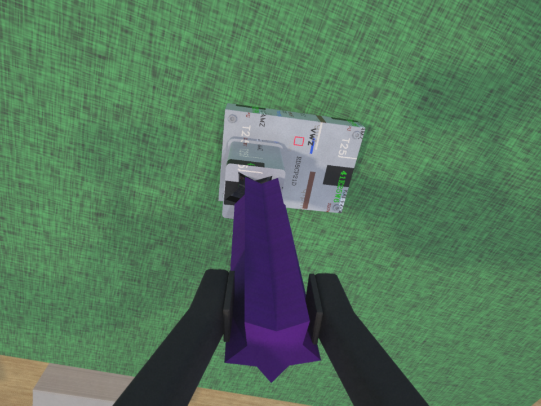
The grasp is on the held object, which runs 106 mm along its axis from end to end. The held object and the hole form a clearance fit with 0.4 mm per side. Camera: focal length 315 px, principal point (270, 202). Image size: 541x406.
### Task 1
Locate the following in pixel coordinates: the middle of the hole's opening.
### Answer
(252, 194)
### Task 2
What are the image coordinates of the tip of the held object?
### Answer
(260, 197)
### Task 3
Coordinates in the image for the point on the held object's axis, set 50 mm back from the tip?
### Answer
(264, 246)
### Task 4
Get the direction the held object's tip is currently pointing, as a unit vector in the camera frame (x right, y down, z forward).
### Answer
[-0.07, -0.48, 0.88]
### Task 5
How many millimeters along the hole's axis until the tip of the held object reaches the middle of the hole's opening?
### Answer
2 mm
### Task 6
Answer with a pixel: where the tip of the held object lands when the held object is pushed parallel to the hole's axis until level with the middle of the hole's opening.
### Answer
(260, 195)
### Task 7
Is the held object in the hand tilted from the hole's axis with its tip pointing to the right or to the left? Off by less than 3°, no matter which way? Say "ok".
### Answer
ok
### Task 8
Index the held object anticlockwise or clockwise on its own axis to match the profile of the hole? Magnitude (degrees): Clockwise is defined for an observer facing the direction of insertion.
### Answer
clockwise, 5°
